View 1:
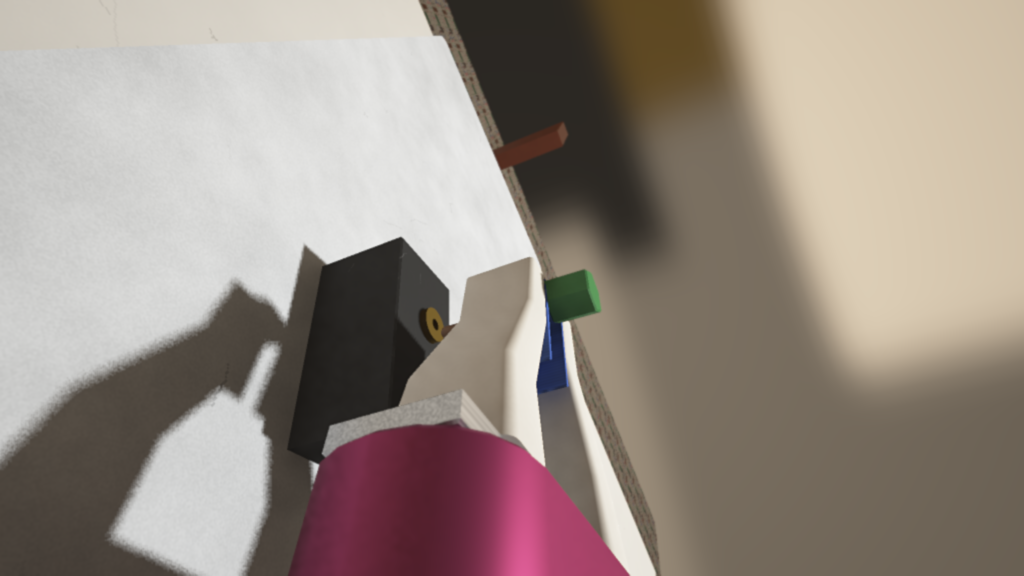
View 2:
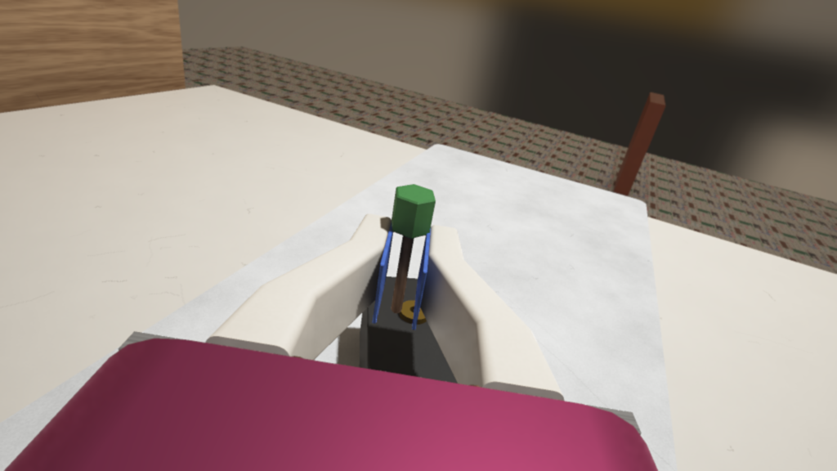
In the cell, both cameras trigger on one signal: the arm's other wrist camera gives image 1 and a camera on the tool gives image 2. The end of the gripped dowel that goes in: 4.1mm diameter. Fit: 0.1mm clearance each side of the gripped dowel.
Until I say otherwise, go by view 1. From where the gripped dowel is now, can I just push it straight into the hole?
No. Move the gripped dowel 3.7 mm toward the top of the picture and 15.4 mm further from the camera. Then slide it straight in.
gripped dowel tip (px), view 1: (441, 334)
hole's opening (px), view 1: (435, 324)
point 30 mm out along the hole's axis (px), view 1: (514, 299)
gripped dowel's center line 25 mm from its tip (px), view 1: (514, 313)
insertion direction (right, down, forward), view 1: [-0.91, 0.30, 0.28]
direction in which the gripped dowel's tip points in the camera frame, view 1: [-0.91, 0.28, 0.30]
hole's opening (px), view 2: (414, 309)
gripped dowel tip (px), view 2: (395, 312)
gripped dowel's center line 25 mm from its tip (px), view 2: (405, 257)
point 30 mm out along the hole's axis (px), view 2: (426, 247)
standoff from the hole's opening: 8.2 mm
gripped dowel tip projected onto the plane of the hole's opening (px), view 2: (393, 328)
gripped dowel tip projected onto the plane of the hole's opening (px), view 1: (419, 341)

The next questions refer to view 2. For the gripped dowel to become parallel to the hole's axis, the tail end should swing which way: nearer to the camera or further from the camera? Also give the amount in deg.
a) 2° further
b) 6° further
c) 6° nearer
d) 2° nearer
a
